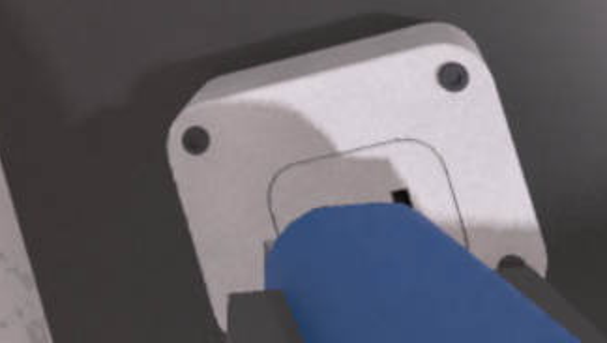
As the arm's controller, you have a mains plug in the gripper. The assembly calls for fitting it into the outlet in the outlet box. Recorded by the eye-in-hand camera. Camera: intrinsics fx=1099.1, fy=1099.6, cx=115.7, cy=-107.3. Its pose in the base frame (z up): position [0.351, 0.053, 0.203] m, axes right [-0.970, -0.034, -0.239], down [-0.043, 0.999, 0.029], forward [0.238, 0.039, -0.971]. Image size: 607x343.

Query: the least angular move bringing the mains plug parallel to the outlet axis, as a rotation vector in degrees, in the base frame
[-1, 21, 0]
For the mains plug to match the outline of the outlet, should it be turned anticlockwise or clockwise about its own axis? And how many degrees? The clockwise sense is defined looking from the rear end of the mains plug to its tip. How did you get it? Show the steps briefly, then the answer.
Across its tip, its midline runs from (263, 260) to (359, 252)
Matched to the outlet, that would run from (265, 273) to (357, 240)
So it's rolled about 15° clockwise
So: anticlockwise, 15°
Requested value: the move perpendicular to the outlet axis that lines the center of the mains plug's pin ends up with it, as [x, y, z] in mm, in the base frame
[-7.2, -0.2, 0.0]
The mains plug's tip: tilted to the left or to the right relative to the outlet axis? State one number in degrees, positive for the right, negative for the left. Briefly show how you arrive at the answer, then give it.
Tip at (311, 256)
20 mm back along its center line: (359, 314)
If it were straight, that would be at (301, 312)
The difference has a component of 58.3 px to the right
At about 8.24 px/mm, that's 58.3 / 8.24 = 7.1 mm
Its rear end leans asin(7.1 / 20) = 21° that way, so its tip points to the left
So: -21
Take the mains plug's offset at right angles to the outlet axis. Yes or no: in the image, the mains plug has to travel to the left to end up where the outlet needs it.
No
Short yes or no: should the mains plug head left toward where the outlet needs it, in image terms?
No
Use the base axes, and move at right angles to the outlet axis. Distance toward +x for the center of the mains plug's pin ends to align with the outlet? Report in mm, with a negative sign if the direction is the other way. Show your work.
Move to the right ≈ 7.2 mm, along [-1.00, 0.08, 0.00]
Move away from the viewer ≈ -0.8 mm, along [0.08, 1.00, 0.00]
x: 7.2 × -1.0 + -0.8 × 0.08 = -7.3 mm
So: -7.3
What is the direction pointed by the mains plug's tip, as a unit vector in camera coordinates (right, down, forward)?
[-0.12, -0.03, 0.99]
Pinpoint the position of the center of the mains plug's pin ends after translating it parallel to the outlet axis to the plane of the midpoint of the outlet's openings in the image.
(319, 218)
